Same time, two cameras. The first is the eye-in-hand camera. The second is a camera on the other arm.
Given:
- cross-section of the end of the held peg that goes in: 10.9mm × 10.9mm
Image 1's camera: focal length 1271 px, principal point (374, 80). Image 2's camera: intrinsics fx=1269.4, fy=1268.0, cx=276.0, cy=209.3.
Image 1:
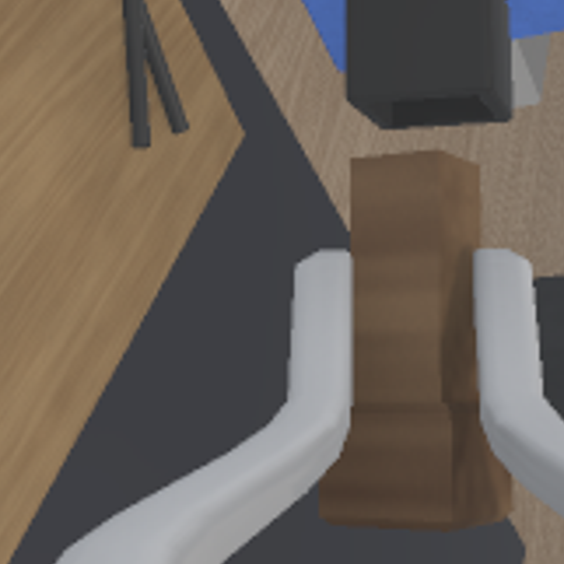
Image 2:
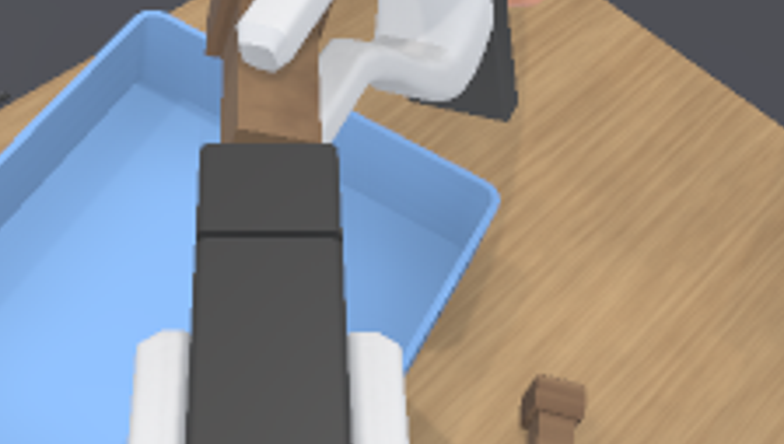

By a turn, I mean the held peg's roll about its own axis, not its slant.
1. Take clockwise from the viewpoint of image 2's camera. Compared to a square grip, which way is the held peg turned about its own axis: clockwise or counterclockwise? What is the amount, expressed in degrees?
Clockwise, 27°
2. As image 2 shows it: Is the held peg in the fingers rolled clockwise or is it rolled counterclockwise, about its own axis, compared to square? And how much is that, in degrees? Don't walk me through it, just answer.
Clockwise, 27°
